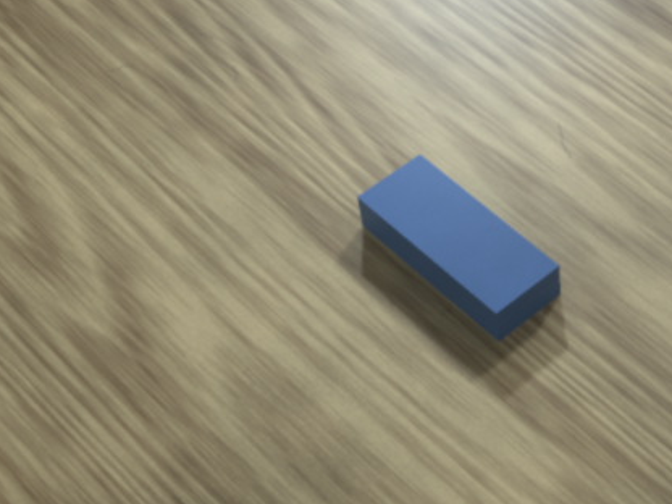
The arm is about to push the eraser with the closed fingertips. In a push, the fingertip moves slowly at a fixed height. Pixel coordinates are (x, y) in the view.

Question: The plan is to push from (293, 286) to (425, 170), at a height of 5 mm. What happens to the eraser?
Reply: It slides, and turns clockwise by about 45° (seen from above).
